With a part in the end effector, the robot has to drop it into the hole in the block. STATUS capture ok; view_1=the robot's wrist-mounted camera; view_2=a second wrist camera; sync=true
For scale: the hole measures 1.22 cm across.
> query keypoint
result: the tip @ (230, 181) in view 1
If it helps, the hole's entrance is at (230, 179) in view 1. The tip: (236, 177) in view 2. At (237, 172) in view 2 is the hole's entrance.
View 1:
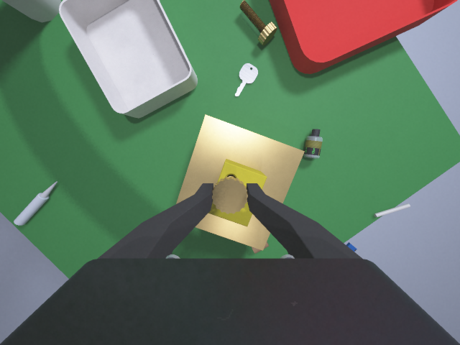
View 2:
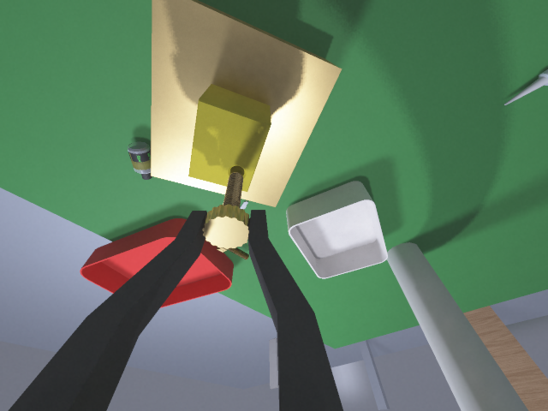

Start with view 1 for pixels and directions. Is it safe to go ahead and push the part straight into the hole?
Yes. It's lined up and straight, so push it straight in.
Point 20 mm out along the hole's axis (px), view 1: (230, 183)
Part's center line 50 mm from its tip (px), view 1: (230, 192)
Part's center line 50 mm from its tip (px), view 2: (229, 220)
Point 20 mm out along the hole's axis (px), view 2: (234, 186)
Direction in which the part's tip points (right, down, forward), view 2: [-0.04, -0.64, 0.76]
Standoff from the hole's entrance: 0.8 cm
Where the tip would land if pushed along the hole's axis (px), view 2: (237, 172)
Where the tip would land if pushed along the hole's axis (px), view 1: (230, 179)
